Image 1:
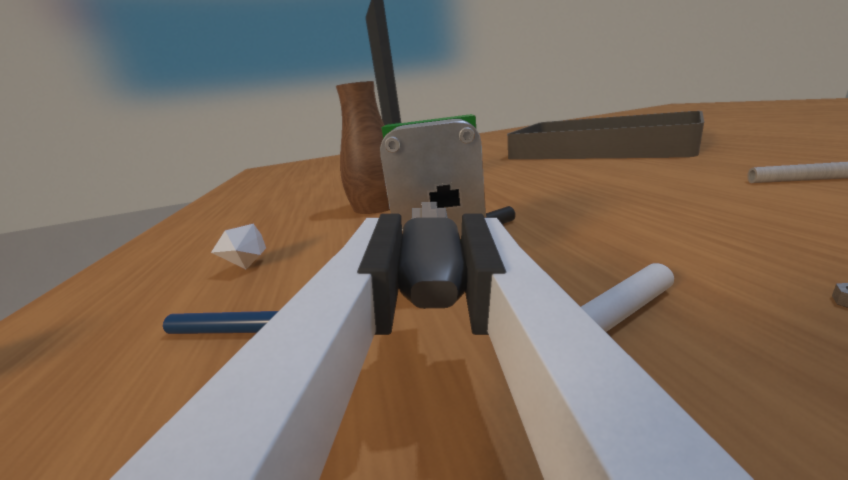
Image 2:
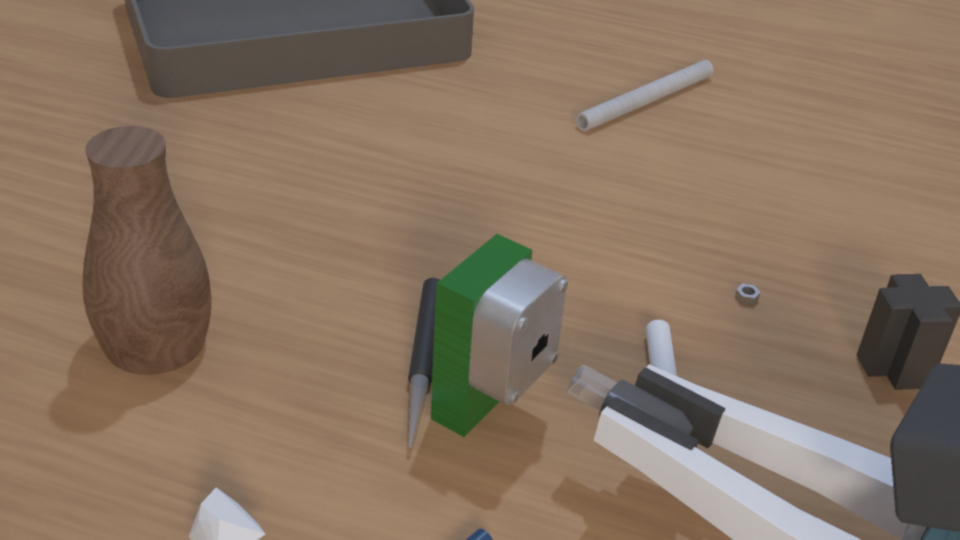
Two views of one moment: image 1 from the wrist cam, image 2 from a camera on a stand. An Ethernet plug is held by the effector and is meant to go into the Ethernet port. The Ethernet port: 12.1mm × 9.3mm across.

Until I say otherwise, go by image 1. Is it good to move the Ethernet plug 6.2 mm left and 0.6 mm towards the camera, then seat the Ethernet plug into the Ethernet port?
Not yet. That move goes the wrong way. Tilt the Ethernet plug's back end 5° towards the camera, pivoting on its tip. Twist it 7° counterclockwise, as seen from its back end. Move the Ethernet plug 6.2 mm right and 0.6 mm towards the camera. Then slide it straight in.
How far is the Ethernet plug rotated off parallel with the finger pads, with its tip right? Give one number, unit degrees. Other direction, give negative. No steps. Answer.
-2
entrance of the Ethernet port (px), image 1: (444, 199)
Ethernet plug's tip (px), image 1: (429, 216)
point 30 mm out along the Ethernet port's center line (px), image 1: (447, 223)
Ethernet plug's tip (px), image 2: (575, 378)
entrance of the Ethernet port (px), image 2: (539, 347)
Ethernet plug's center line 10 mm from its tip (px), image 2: (598, 391)
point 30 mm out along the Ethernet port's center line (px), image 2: (607, 380)
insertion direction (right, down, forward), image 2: [-0.82, -0.39, 0.42]
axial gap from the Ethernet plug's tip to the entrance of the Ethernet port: 19.9 mm
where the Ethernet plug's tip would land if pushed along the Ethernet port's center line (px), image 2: (531, 356)
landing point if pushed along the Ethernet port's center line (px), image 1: (429, 201)
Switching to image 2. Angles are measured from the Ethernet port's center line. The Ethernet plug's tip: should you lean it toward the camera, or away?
away
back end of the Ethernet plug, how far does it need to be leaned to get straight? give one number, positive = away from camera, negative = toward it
-5°
